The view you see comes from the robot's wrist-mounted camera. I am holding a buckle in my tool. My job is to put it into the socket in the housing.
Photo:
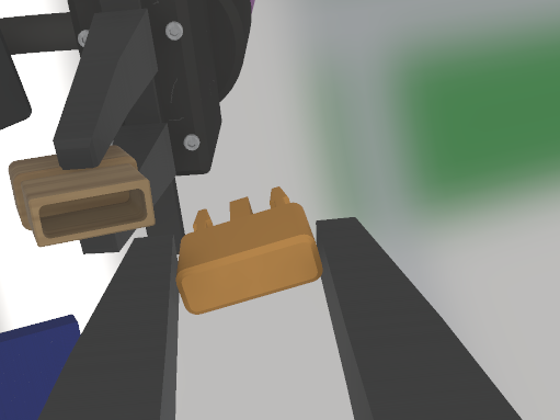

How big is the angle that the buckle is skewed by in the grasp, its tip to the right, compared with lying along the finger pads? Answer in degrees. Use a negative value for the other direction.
0.0
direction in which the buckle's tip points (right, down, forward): [-0.03, -0.40, 0.92]
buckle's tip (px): (242, 211)
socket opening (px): (94, 213)
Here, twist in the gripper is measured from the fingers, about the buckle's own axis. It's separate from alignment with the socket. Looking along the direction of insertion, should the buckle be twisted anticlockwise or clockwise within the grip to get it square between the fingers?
clockwise
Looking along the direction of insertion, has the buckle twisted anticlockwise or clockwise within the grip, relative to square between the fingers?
anticlockwise
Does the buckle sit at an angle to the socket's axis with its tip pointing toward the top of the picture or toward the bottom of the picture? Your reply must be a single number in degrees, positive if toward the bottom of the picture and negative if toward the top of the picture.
-2.3
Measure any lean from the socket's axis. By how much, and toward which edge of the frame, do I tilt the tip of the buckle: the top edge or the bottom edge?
2.3° toward the bottom edge
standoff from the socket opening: 3.5 mm
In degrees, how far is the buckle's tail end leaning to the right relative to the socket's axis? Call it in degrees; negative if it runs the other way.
-18.3
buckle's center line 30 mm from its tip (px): (247, 260)
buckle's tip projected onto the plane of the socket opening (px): (236, 207)
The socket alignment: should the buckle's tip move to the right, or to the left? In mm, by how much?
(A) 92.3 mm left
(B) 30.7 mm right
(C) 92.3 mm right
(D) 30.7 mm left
D
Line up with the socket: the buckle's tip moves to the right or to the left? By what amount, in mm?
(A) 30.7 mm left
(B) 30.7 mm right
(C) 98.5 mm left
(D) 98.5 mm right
A
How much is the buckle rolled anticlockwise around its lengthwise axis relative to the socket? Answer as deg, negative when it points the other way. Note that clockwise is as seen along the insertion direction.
+11.7
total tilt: 18.5°
